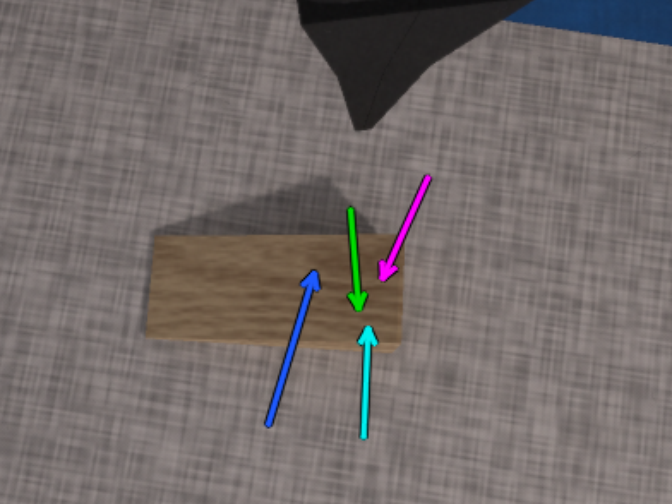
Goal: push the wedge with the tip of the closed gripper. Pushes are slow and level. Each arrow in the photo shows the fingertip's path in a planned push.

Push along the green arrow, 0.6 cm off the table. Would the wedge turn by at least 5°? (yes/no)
yes
